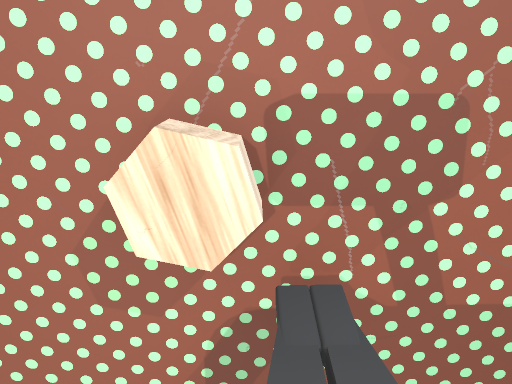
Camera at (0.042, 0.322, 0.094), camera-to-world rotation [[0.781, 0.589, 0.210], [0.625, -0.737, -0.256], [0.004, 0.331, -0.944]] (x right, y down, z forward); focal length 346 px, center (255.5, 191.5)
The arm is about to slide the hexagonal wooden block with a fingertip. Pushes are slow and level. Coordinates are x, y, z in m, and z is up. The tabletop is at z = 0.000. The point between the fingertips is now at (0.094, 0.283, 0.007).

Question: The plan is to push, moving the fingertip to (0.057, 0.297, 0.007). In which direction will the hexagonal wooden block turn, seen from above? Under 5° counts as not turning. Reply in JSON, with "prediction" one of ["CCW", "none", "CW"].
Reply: {"prediction": "CCW"}
